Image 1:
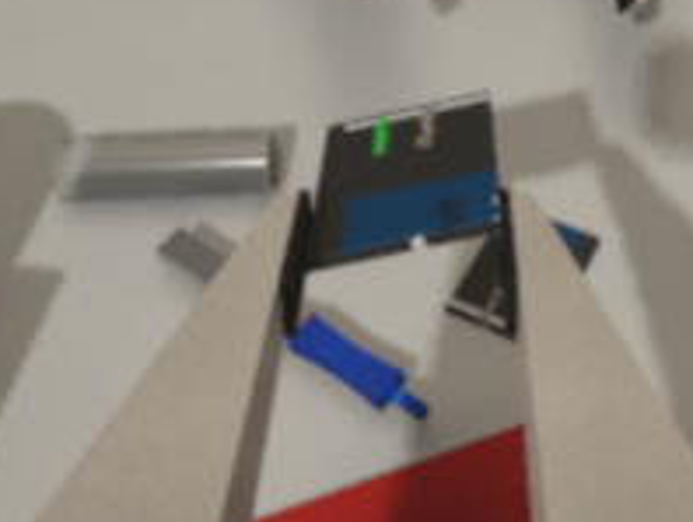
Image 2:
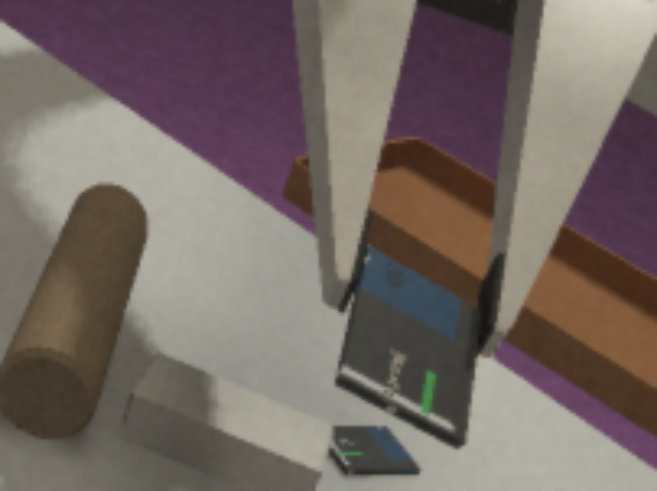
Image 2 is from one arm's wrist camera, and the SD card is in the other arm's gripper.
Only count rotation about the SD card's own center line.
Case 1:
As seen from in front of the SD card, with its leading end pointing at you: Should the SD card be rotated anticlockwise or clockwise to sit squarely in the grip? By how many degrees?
anticlockwise, 14°
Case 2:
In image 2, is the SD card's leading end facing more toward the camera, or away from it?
toward
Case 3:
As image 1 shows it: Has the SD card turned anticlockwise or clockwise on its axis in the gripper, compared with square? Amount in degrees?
anticlockwise, 14°
